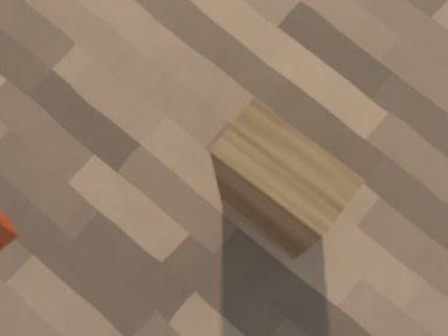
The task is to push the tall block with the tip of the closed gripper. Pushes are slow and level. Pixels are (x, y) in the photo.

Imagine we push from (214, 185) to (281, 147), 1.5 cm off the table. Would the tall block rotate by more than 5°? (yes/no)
yes
